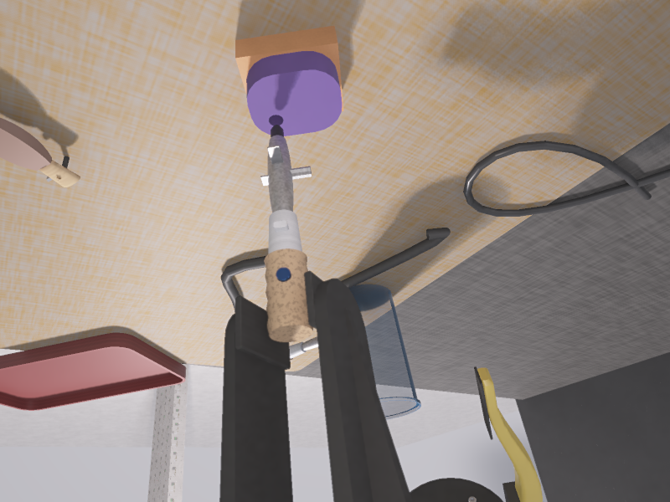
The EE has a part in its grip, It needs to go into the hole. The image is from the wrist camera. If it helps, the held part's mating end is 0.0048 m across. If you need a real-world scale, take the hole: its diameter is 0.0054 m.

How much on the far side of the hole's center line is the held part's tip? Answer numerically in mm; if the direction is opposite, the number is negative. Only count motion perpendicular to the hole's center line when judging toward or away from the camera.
-0.3
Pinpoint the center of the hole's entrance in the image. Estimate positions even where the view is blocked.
(276, 120)
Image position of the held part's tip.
(276, 128)
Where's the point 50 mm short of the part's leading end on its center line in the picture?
(284, 242)
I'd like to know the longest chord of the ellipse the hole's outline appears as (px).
15 px
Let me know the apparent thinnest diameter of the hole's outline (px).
11 px
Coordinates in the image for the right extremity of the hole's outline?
(283, 120)
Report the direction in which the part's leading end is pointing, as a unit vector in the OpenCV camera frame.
[-0.11, -0.84, 0.53]
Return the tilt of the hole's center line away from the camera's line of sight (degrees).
42 degrees
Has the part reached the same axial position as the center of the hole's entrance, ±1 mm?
no
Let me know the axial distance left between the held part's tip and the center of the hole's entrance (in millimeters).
4.2 mm
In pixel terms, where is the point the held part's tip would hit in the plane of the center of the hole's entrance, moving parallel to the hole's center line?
(276, 119)
